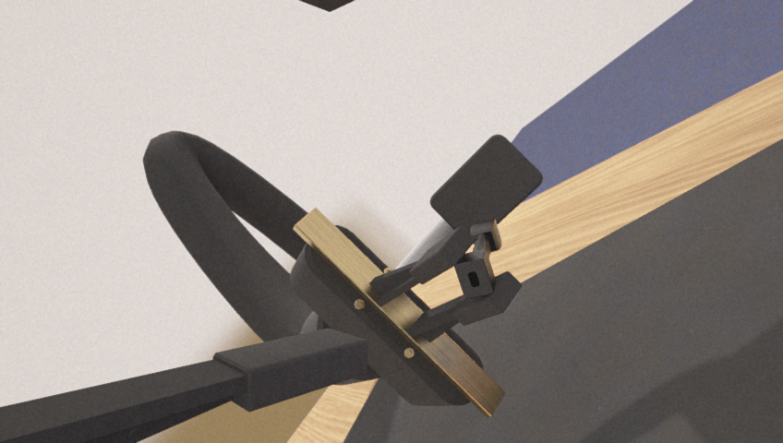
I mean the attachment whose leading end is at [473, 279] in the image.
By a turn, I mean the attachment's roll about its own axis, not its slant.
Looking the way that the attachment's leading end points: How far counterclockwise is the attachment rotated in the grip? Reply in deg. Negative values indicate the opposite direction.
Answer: 28
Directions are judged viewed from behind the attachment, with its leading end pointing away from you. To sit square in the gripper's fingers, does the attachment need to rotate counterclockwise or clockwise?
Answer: Clockwise
